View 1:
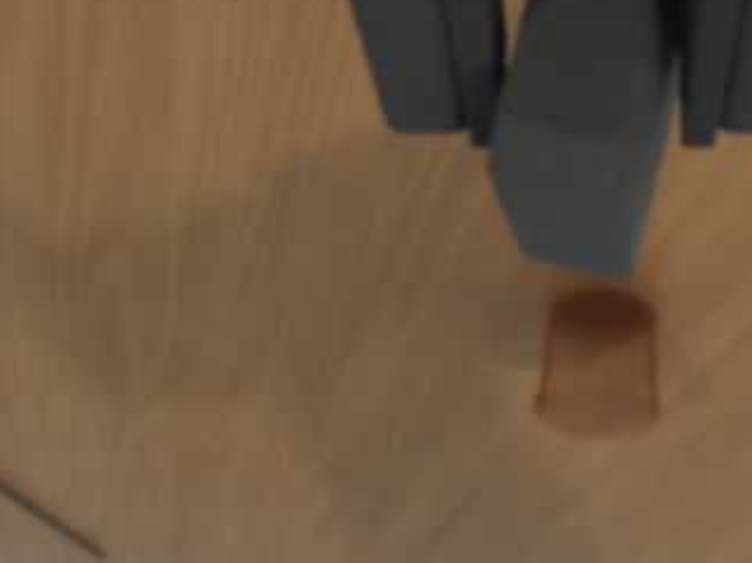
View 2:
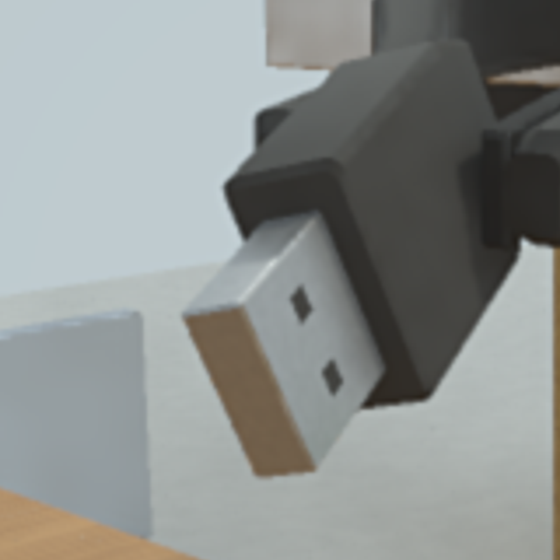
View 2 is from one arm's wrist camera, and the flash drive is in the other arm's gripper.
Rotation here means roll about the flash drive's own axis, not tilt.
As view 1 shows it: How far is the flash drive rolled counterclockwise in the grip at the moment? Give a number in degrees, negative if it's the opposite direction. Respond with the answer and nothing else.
-15
